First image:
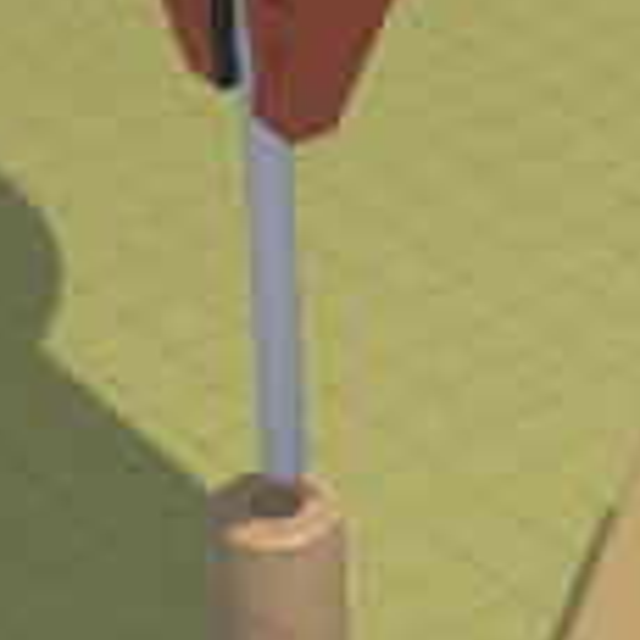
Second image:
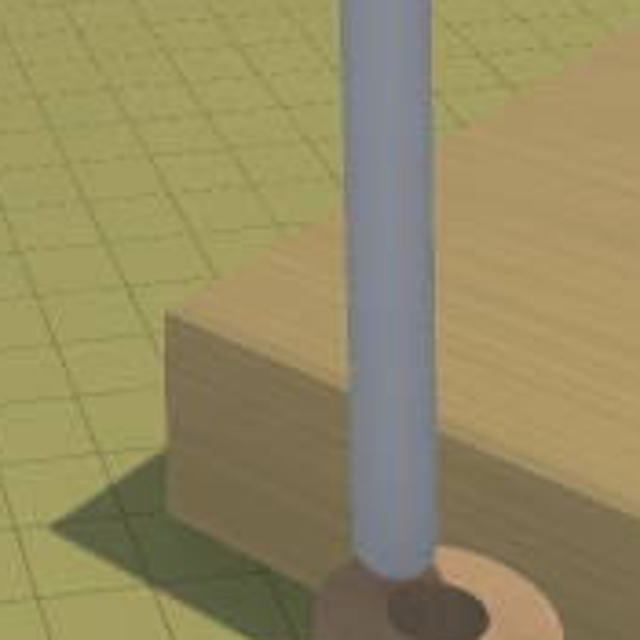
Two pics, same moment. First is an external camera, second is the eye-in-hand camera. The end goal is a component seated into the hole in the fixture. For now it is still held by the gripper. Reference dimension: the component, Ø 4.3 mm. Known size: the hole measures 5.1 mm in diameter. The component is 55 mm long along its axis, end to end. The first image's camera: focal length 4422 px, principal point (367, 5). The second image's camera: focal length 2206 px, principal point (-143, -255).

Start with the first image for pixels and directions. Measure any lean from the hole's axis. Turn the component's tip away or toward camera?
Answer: away

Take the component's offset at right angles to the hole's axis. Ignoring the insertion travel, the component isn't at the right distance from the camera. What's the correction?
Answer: Bring it closer to the camera.

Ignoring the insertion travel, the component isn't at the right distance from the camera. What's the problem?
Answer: It's too far from the camera.

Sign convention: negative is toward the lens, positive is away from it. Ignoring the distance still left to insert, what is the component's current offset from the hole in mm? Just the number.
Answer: 2.4

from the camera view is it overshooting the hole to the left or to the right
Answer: to the right

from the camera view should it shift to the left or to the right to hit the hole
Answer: to the left
